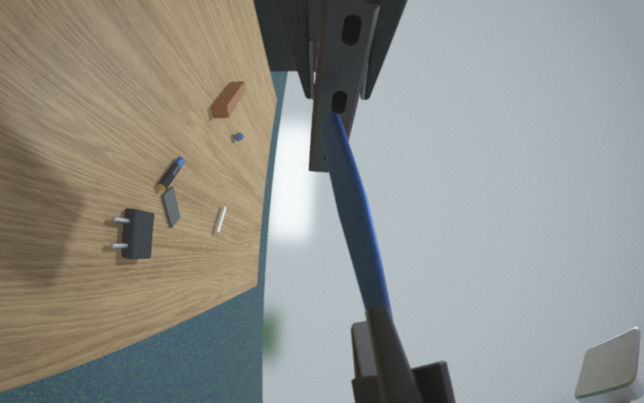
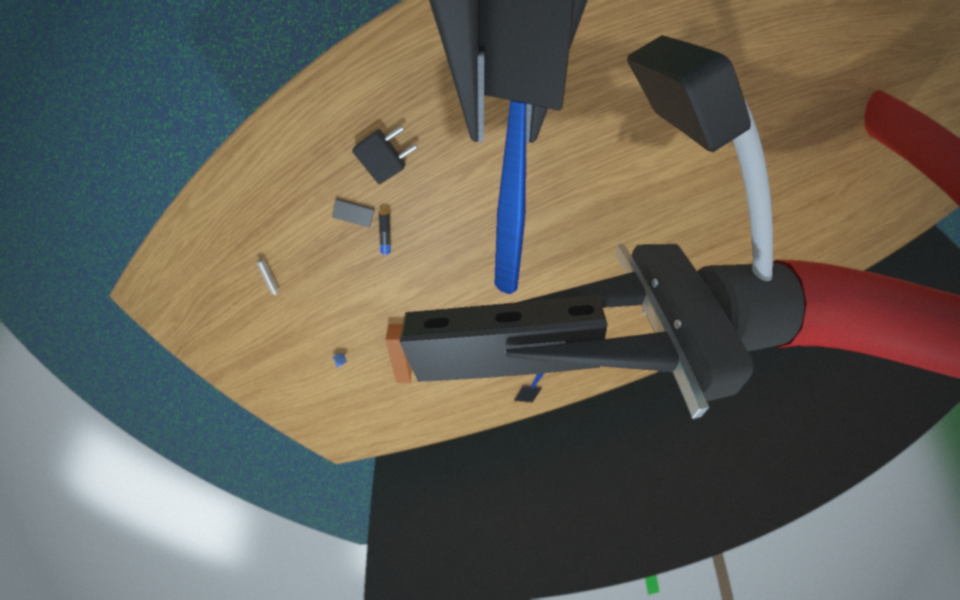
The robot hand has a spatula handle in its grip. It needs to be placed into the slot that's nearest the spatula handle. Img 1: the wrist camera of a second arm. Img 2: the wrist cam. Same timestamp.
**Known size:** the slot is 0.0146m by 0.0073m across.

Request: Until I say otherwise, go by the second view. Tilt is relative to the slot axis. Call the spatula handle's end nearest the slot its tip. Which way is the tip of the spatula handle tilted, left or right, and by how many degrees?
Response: Left, 7 degrees
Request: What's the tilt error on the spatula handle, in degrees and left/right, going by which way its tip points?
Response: 7° left
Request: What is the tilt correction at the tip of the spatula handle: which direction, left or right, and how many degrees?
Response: Right, 7°
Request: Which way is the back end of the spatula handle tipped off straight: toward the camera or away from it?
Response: The back end is tipped toward the camera.
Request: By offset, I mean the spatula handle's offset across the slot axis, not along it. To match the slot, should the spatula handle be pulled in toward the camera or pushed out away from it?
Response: Pulled in
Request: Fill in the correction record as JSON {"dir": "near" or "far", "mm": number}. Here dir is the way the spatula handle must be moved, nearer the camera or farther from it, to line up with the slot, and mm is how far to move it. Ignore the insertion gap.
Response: {"dir": "near", "mm": 6}
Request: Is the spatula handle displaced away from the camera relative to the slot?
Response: Yes
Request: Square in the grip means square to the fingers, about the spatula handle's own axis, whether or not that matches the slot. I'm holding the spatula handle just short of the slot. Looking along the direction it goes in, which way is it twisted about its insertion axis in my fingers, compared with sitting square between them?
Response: Clockwise
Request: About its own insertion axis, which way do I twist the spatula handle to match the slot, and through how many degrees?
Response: Counterclockwise, through 26 degrees.
